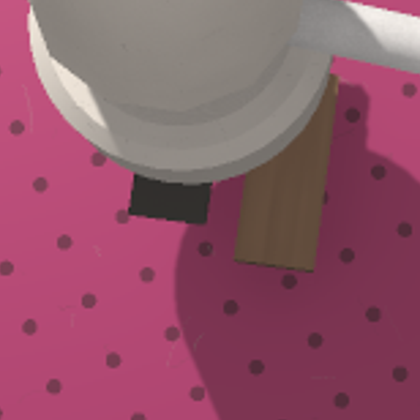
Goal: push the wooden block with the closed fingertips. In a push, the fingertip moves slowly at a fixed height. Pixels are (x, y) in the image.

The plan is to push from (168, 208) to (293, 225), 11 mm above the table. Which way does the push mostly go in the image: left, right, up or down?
right

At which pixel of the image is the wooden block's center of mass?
(287, 169)

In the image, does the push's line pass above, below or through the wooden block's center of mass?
Below it

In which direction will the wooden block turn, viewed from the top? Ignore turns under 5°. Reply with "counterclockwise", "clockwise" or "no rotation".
counterclockwise
